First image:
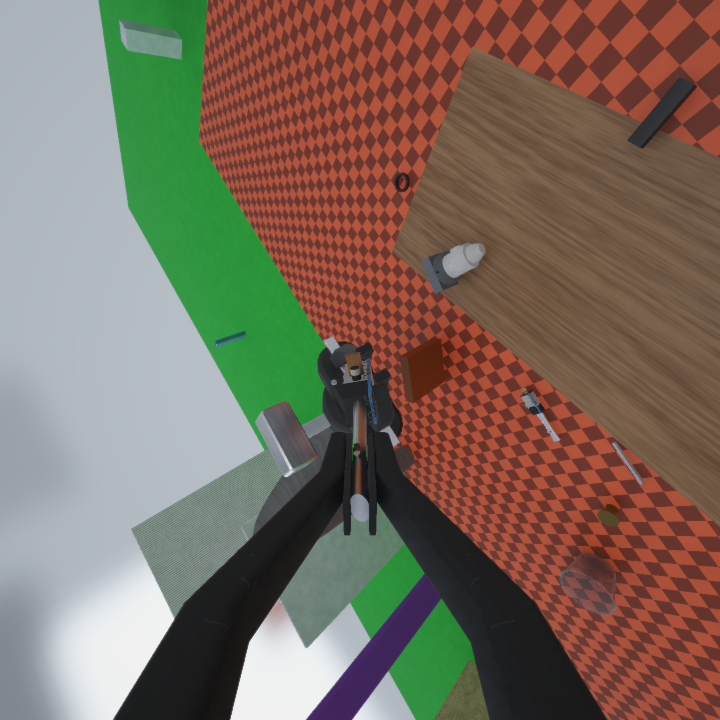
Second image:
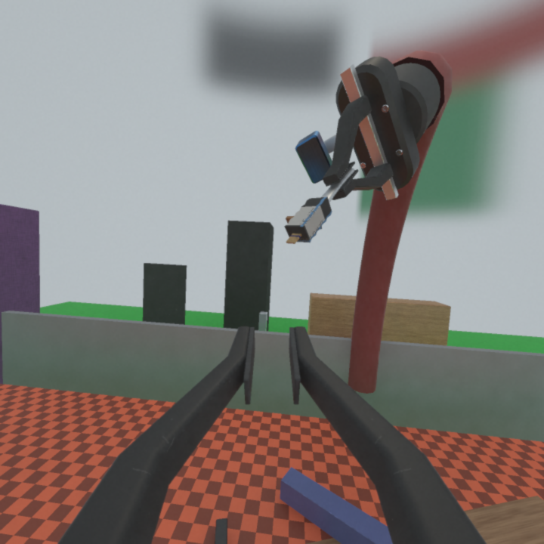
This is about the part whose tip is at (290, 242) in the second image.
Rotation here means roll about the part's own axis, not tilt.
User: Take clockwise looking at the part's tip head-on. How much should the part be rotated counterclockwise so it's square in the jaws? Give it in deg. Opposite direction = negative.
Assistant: +10
